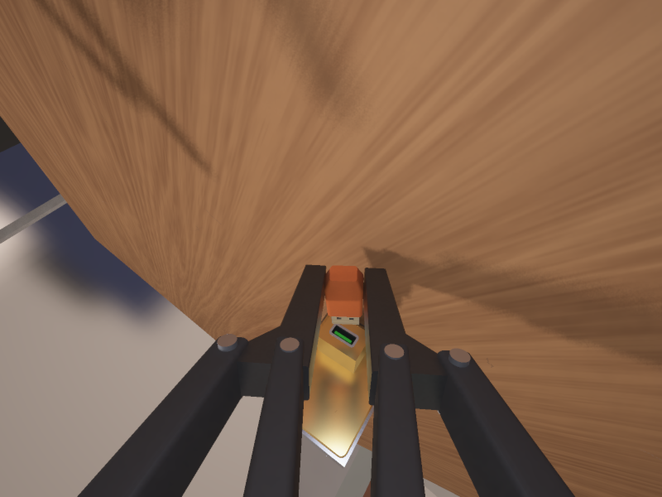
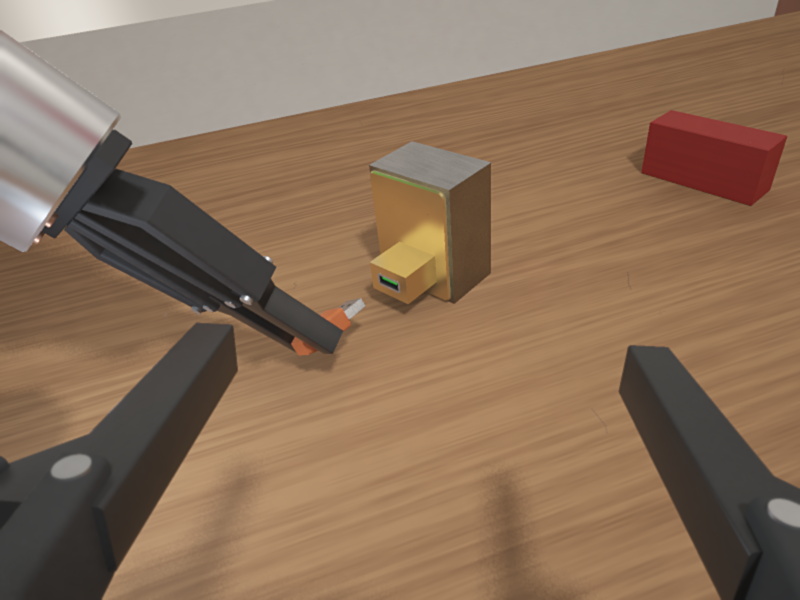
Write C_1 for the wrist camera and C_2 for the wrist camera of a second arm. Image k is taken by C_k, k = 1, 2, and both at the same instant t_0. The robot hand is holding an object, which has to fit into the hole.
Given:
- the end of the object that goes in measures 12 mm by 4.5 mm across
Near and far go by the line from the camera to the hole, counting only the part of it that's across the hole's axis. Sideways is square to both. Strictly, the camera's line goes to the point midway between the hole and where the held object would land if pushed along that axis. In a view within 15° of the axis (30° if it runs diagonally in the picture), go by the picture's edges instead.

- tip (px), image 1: (345, 319)
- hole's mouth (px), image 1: (343, 334)
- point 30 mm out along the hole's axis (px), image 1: (345, 308)
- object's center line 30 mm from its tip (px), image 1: (344, 283)
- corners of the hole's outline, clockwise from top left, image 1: (336, 324), (356, 337), (351, 345), (331, 332)
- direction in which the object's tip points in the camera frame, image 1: [0.06, 0.62, 0.78]
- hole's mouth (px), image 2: (388, 283)
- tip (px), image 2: (356, 303)
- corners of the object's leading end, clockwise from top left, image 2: (346, 300), (361, 297), (366, 306), (351, 308)
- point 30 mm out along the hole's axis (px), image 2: (344, 315)
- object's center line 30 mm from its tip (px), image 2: (310, 340)
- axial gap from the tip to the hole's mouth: 21.5 mm
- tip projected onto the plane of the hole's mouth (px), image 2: (387, 280)
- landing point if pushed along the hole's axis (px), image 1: (344, 337)
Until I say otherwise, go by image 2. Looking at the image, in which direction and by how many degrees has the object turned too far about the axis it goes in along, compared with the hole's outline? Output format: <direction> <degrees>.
counterclockwise 30
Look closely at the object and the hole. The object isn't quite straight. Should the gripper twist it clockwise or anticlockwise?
clockwise
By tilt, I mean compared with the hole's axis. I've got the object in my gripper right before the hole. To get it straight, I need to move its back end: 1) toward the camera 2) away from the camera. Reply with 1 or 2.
2
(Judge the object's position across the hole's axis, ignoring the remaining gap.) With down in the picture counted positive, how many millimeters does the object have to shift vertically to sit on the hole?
1.4 mm
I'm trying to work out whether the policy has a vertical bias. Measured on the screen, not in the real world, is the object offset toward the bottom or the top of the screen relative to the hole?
Top
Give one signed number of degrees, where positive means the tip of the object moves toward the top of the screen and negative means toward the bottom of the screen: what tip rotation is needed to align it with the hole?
-3
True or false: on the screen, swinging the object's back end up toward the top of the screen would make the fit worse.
False
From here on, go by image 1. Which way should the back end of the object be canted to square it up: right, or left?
It should be canted right.
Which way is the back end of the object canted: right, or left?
It's canted left.
